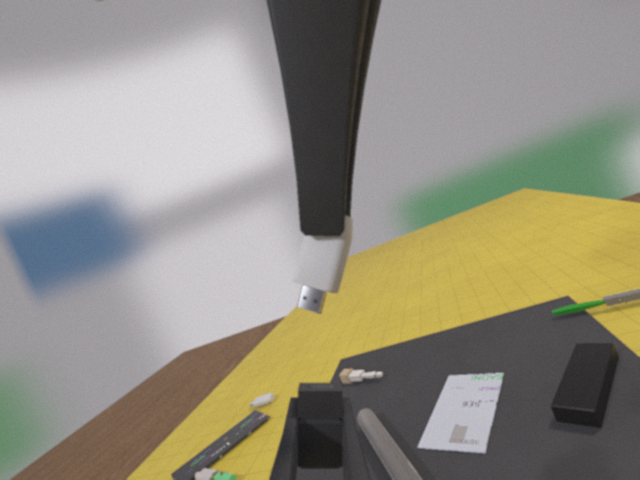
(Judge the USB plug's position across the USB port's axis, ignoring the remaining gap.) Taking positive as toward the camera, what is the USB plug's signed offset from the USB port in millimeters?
+8.0 mm
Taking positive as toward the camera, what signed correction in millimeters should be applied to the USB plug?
-8.0 mm
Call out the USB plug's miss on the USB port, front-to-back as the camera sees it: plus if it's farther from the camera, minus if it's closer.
-8.0 mm
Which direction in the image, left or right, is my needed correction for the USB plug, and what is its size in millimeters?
Right, 3.5 mm
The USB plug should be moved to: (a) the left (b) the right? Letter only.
b
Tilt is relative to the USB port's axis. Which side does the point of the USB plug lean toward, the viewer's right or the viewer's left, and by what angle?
The viewer's left, 15°
